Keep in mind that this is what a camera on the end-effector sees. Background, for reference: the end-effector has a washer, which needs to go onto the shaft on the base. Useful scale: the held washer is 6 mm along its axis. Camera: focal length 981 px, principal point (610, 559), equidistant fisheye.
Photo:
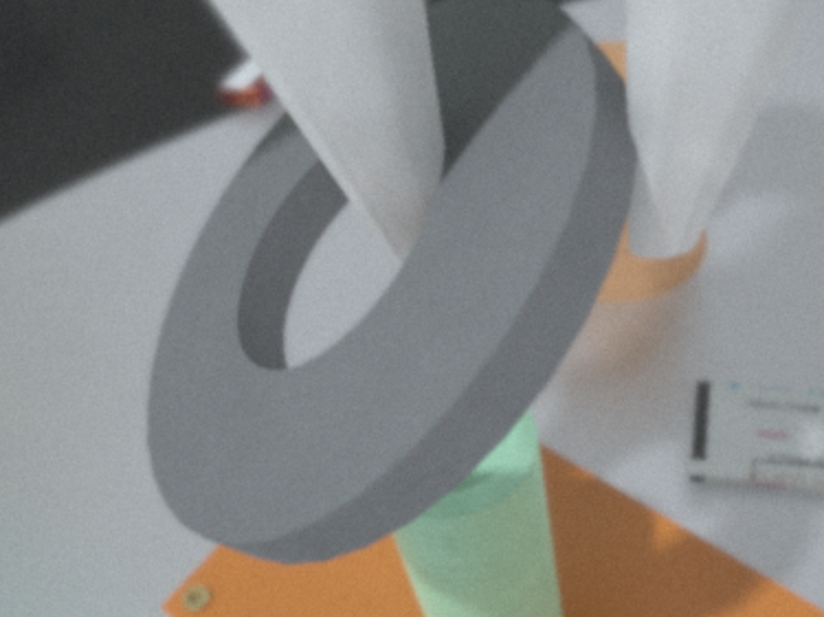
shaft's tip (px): (448, 433)
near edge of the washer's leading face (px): (430, 511)
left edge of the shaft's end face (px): (379, 453)
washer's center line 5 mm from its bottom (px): (336, 242)
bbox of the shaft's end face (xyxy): [378, 379, 519, 493]
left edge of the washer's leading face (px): (193, 444)
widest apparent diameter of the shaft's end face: 143 px
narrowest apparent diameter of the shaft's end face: 111 px
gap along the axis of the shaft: 32.3 mm
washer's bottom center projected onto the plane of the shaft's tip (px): (432, 471)
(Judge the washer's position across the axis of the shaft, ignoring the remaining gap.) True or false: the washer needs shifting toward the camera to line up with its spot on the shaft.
False
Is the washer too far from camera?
No
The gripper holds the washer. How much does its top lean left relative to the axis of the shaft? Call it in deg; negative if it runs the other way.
33.5
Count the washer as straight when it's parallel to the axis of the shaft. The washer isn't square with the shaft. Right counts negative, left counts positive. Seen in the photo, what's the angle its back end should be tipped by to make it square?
-33.5°
